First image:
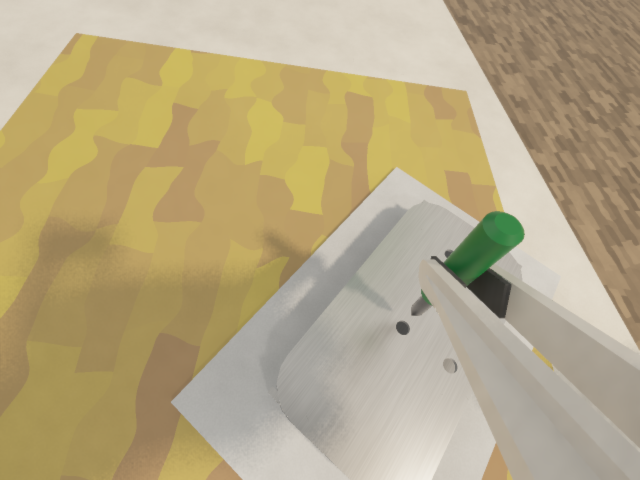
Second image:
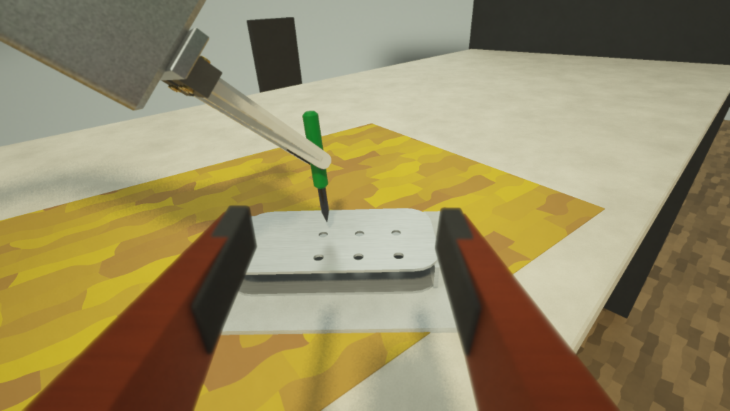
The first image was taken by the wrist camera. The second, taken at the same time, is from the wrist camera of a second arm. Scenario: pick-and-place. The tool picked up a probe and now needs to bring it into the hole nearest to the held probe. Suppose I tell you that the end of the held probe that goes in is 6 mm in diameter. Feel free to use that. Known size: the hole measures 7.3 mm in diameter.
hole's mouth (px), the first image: (402, 327)
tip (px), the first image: (411, 314)
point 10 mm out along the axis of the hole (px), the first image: (410, 322)
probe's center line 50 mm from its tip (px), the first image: (455, 273)
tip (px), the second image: (326, 221)
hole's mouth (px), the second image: (323, 234)
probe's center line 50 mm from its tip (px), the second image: (316, 157)
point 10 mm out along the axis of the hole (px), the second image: (321, 223)
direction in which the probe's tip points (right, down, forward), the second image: [0.09, 0.90, 0.43]
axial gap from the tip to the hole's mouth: 10.3 mm
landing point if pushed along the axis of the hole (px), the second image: (328, 233)
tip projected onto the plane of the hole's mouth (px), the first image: (403, 320)

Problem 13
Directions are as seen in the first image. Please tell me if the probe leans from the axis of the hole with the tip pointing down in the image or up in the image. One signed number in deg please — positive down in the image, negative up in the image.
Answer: +1

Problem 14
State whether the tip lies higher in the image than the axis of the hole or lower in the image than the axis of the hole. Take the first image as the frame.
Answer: higher

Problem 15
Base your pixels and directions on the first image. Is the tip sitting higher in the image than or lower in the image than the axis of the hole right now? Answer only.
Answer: higher

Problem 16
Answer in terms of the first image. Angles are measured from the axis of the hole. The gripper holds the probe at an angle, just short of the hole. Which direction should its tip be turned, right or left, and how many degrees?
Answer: Left, 5 degrees

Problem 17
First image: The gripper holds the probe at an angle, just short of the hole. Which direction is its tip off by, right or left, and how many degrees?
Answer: Right, 5 degrees
